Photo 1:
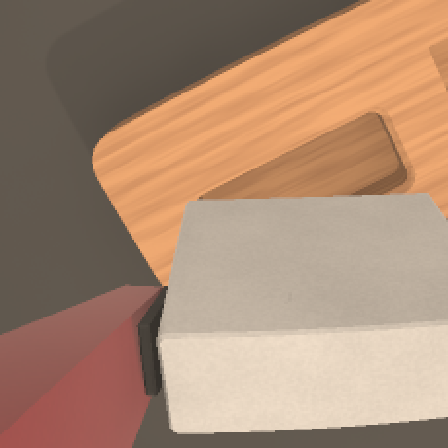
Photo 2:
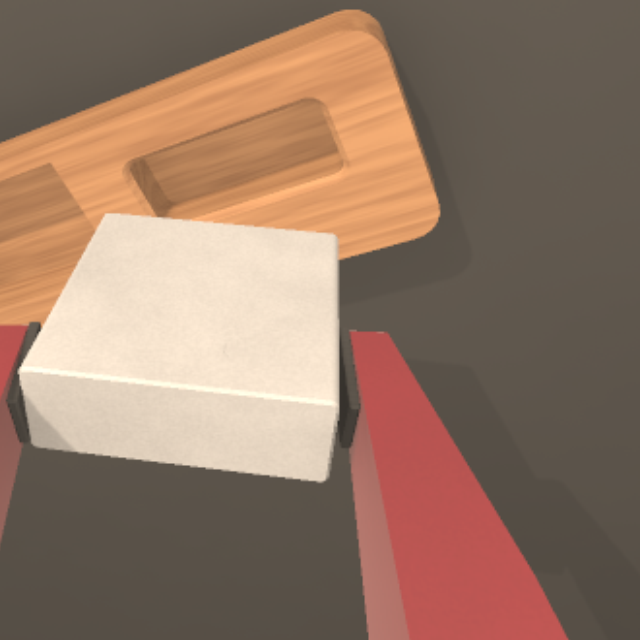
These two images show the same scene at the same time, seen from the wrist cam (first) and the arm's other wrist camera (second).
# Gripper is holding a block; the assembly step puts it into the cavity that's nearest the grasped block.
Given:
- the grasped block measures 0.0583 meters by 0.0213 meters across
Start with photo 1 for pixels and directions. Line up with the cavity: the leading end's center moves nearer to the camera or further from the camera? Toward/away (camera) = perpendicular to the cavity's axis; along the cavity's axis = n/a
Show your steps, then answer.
Photo 1: leading end at (309, 237), cavity at (302, 192)
Photo 2: leading end at (218, 257), cavity at (233, 171)
Let g be the gap along the axis, d the offset away from photo 1's camera, and s the offset to the right in photo 1
s ≈ -0.4 mm
In photo 1 it looks 10.9 mm out along the axis: 0.31 g + 0.95 d = 10.9
In photo 2 it looks 22.2 mm out along the axis: 0.53 g - 0.8 d + 0.28 s = 22.2
Solving: g = 39.8 mm, d = -1.5 mm
Answer: further

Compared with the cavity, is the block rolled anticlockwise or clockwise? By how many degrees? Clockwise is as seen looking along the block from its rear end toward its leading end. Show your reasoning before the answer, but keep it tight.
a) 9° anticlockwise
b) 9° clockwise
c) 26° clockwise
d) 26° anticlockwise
Across its leading end, its midline runs from (190, 240) to (425, 232)
Matched to the cavity, that would run from (206, 285) to (417, 185)
So it's rolled about 26° clockwise
Answer: c

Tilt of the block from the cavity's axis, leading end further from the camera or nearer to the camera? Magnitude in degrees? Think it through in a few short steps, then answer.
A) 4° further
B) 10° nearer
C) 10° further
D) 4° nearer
Leading end at (309, 237)
50 mm back along its center line: (335, 361)
If it were straight, that would be at (331, 344)
The difference has a component of 17.2 px further from the camera
At about 4.88 px/mm, that's 17.2 / 4.88 = 3.5 mm
Its rear end leans asin(3.5 / 50) = 4° that way, so its leading end points nearer to the camera
Answer: D

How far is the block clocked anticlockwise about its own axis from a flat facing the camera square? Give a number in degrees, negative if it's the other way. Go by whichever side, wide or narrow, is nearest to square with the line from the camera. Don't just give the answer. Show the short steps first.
Across its leading end, its midline runs from (190, 240) to (425, 232)
Square to the camera, that would run from (194, 259) to (425, 213)
So it's rolled about 10° clockwise
Answer: -10

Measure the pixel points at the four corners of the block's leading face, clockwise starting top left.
(187, 201), (428, 194), (423, 268), (193, 277)

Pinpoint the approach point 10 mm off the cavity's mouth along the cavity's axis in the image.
(304, 202)

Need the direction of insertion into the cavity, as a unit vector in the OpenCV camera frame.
[-0.10, -0.25, 0.96]

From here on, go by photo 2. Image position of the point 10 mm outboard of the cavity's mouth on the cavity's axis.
(230, 188)

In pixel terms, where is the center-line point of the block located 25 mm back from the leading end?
(203, 320)

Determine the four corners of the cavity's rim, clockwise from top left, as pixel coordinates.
(124, 168), (316, 100), (346, 173), (162, 231)

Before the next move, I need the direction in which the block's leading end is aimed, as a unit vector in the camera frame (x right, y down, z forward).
[0.11, -0.51, 0.85]

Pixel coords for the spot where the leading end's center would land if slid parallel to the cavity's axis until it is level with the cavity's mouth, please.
(235, 175)

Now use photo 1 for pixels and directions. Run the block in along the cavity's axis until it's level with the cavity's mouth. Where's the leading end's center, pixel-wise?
(300, 187)

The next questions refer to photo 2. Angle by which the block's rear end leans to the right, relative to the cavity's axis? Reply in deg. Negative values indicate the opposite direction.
-1

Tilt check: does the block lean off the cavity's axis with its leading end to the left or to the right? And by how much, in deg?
1° right

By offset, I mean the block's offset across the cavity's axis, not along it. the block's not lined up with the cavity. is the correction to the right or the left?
to the left

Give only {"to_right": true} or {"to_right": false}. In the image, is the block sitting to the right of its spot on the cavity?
{"to_right": true}
